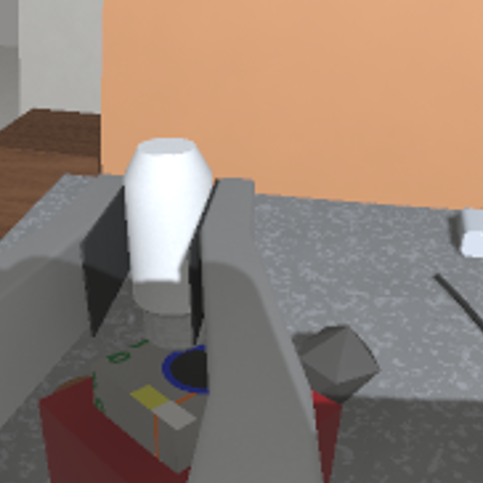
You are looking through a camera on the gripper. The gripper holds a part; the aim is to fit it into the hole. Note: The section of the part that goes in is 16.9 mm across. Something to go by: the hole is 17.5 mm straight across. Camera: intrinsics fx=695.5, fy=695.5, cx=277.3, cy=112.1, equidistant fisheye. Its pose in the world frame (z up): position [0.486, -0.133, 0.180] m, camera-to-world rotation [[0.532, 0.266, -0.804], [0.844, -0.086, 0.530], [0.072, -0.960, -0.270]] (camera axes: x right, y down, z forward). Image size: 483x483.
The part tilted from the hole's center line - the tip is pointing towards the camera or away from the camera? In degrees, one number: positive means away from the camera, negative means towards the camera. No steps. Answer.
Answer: -1.1
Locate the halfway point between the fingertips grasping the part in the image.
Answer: [175, 217]
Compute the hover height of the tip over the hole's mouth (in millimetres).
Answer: 10.5
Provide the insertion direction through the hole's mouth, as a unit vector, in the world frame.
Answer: [0.00, 0.00, -1.00]
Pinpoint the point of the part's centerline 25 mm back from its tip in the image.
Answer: [172, 254]
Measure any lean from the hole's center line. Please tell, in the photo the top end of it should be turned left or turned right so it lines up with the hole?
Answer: right
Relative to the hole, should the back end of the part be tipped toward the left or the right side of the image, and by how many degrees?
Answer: Toward the right side, 3.9 degrees
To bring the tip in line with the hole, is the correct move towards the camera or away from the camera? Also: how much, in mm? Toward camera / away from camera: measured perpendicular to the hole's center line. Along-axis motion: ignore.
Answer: 1.3 mm away
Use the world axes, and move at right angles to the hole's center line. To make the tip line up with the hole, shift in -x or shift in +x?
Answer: +x
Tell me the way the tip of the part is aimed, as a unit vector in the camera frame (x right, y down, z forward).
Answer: [0.00, 0.97, 0.26]
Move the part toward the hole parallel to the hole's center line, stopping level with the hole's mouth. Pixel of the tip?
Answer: [178, 370]
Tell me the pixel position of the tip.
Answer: [178, 339]
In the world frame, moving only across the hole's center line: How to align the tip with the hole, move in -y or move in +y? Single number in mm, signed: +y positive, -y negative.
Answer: 6.5
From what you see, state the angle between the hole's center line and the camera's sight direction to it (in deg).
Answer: 53.0
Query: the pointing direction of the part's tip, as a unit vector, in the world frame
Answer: [0.05, 0.05, -1.00]
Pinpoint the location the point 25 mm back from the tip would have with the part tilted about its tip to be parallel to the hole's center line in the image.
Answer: [179, 255]
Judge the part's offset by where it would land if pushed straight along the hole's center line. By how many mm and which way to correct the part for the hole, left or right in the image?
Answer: 6.6 mm right
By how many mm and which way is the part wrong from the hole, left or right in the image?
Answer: 6.6 mm left
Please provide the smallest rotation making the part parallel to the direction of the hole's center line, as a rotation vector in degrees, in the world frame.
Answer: [-3, 3, 0]
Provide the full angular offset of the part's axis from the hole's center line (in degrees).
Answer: 4.1
